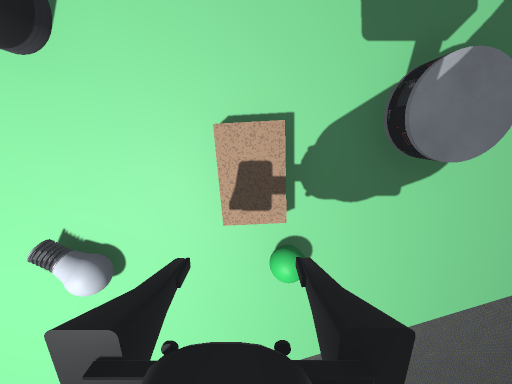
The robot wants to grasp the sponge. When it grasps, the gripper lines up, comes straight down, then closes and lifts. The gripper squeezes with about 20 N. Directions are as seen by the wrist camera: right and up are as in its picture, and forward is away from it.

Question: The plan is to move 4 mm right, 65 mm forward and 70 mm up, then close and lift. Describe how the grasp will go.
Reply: It's held firmly, and lifts cleanly.

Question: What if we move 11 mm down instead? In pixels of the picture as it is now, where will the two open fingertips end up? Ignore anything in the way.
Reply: (190, 278) and (295, 278)
